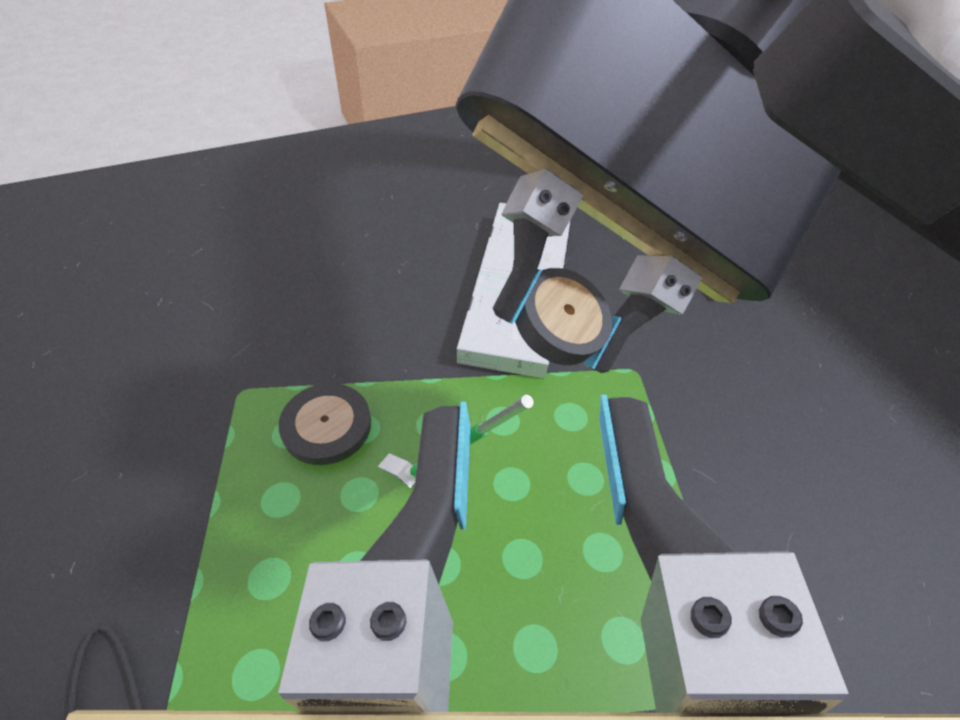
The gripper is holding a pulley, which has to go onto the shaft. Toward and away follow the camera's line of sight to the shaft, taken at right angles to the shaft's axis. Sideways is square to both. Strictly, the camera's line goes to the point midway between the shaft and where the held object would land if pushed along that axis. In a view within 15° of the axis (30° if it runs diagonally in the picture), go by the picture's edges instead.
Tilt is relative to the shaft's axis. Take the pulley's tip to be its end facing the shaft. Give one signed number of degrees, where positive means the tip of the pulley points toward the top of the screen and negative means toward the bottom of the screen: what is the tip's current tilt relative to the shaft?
-4
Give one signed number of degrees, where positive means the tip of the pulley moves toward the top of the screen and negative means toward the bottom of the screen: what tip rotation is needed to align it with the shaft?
4
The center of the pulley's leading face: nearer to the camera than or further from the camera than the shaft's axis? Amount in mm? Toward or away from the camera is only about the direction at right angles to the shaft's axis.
further, 27 mm
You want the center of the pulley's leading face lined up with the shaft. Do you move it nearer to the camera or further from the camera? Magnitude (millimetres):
nearer, 27 mm
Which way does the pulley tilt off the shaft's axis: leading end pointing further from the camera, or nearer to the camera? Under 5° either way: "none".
none
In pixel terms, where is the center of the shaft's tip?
[527, 401]
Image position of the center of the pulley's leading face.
[555, 322]
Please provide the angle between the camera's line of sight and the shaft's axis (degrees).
35°
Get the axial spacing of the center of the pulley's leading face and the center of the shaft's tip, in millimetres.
10 mm
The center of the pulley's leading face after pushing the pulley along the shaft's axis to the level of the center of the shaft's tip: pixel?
[542, 333]
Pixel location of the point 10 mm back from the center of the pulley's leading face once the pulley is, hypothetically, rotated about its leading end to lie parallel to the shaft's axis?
[569, 311]
